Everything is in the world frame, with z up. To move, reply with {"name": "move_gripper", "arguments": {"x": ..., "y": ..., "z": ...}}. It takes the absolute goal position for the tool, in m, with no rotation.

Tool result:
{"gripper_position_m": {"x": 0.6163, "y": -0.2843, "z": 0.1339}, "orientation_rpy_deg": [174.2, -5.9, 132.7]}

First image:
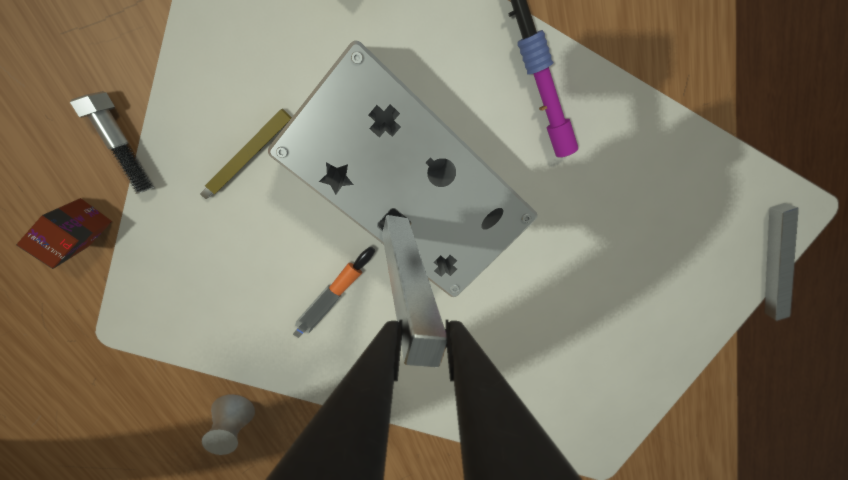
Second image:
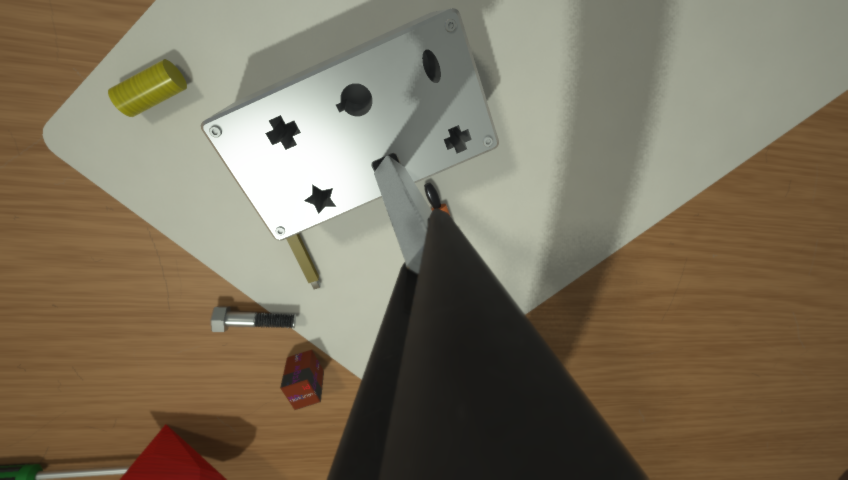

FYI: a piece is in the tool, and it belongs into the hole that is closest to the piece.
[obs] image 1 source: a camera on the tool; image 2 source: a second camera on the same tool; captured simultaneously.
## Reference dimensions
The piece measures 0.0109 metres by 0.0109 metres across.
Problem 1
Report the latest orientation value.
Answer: [174.2, -5.9, 132.7]
